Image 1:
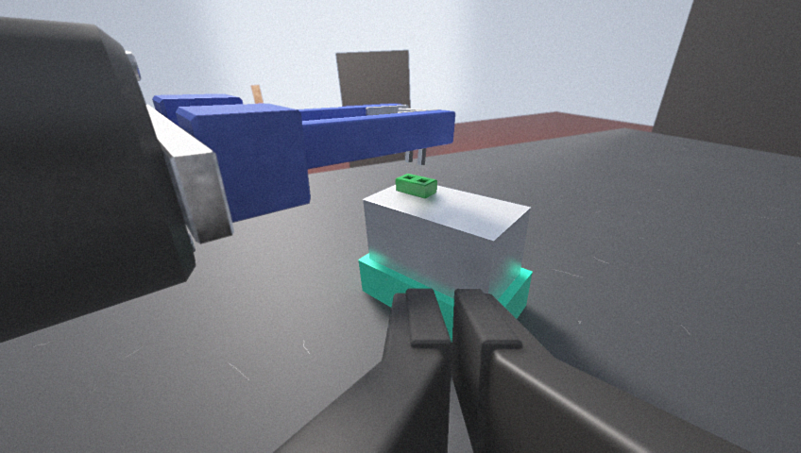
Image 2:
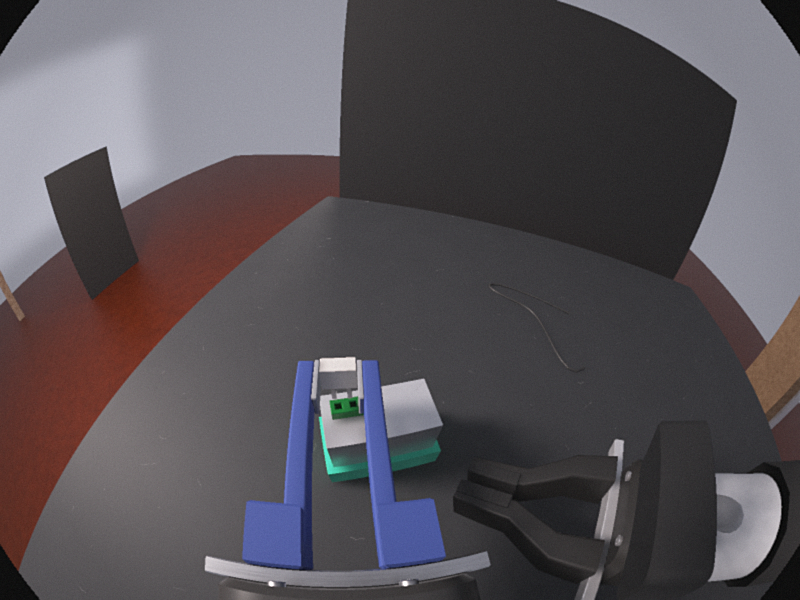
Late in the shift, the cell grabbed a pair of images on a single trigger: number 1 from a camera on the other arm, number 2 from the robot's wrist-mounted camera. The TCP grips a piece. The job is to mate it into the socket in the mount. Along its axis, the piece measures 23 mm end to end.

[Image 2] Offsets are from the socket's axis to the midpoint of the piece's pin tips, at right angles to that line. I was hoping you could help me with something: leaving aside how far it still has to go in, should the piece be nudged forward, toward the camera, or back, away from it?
forward
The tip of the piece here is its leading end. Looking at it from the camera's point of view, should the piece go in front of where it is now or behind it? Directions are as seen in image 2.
front
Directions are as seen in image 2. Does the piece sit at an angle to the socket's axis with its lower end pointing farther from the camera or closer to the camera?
Closer
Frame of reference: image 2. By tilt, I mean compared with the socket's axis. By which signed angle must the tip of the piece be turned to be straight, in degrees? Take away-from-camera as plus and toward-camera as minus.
+10°
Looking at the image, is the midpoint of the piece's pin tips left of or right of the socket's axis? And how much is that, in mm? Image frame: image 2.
Left, 1 mm
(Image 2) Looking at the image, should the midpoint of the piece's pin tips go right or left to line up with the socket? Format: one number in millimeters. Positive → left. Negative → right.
-1
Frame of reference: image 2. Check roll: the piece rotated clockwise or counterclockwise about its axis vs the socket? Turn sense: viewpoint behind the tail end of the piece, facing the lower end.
Clockwise
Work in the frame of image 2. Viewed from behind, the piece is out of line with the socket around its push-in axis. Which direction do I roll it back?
Counterclockwise
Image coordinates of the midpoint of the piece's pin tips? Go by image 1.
(414,163)
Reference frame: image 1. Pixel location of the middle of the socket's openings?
(415,178)
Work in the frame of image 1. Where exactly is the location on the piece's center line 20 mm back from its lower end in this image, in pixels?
(418,116)
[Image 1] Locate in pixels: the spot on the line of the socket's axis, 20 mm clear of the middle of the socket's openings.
(414,133)
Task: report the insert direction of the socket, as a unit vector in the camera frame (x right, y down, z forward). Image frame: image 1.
[0.05, 0.88, 0.47]
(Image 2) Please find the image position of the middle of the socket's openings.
(346,404)
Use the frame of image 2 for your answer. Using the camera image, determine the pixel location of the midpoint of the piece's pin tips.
(342,396)
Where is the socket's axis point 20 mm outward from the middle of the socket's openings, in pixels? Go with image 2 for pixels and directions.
(343,383)
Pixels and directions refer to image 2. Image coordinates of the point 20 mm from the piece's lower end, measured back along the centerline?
(338,368)
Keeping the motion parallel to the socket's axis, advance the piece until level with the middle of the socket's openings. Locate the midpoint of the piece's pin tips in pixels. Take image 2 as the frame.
(343,403)
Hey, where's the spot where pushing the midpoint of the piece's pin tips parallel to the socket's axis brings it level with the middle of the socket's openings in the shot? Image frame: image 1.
(415,177)
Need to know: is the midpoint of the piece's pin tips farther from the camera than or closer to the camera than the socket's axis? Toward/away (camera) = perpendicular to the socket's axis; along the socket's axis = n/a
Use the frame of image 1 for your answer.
Farther
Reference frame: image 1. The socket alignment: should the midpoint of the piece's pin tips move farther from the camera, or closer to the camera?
Closer
